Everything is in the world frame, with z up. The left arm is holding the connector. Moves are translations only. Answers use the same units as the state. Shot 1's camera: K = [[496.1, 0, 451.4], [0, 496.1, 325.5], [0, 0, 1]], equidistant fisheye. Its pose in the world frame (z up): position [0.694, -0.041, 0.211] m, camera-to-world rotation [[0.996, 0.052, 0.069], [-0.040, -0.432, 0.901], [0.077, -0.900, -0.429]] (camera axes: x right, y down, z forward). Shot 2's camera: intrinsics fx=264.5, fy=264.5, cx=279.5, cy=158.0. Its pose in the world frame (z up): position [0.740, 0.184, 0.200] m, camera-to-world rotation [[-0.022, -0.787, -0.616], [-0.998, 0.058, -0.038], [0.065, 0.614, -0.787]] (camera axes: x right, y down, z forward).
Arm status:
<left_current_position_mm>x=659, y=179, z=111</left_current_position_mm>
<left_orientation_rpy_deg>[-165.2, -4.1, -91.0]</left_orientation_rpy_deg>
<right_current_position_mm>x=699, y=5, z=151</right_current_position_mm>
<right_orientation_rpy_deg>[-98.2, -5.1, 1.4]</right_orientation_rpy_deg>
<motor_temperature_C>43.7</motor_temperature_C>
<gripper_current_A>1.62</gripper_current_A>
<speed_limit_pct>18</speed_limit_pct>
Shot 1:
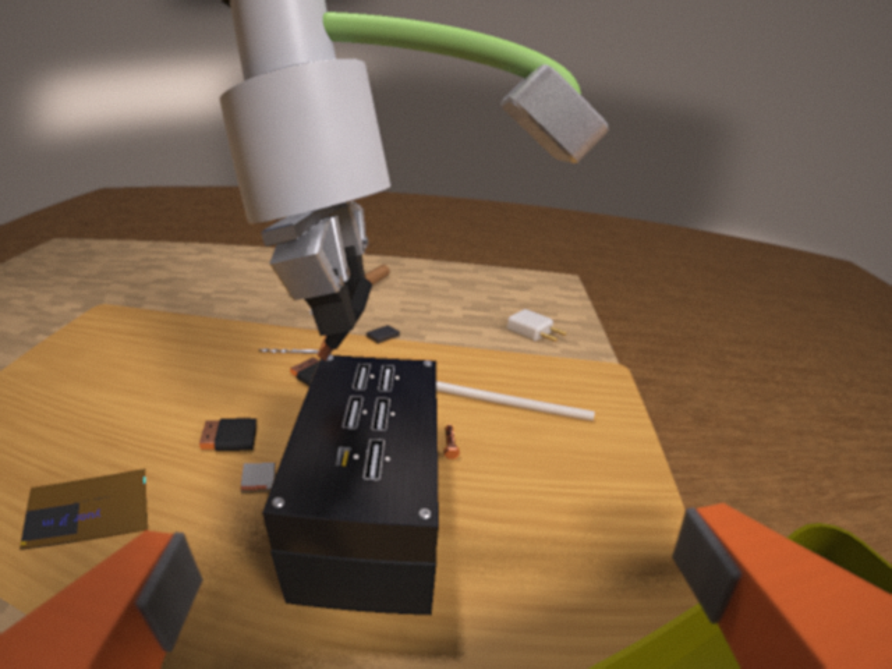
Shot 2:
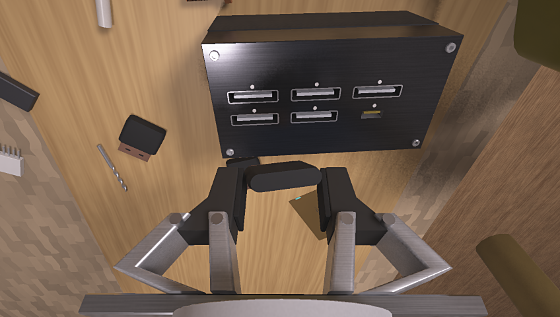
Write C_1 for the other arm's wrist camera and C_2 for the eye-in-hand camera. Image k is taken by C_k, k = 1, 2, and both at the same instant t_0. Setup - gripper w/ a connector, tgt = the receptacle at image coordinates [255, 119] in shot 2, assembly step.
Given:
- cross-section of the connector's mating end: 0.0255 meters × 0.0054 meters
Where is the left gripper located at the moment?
x=659, y=179, z=111
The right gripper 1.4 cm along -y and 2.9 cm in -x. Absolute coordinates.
x=670, y=-9, z=151
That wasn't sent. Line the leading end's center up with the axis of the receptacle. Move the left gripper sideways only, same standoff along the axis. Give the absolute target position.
x=676, y=187, z=111
